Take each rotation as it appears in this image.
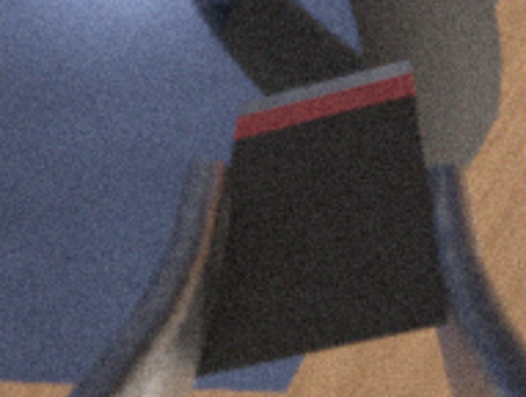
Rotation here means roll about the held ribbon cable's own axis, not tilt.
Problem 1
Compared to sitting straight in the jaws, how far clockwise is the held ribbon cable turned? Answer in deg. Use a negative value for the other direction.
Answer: -18
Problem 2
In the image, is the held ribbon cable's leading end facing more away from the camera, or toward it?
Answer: Away
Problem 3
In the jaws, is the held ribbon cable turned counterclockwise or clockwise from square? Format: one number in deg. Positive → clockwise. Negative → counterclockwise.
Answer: -18
